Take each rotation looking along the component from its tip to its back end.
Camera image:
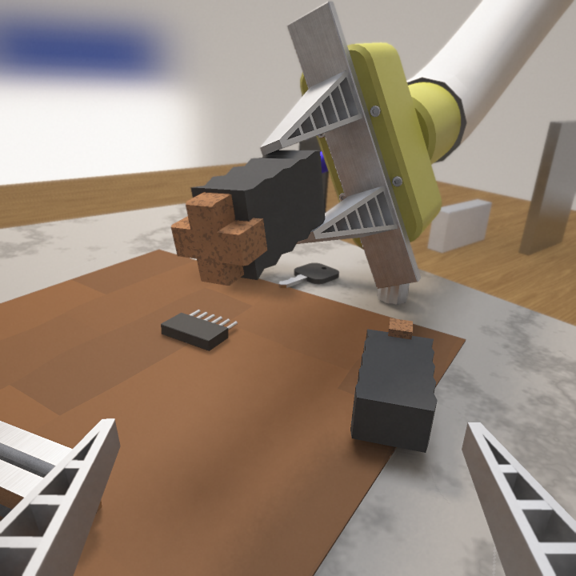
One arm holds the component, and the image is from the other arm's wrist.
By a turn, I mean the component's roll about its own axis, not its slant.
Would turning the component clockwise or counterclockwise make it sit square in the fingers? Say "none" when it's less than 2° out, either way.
counterclockwise

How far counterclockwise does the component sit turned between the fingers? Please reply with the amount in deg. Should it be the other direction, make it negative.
-19
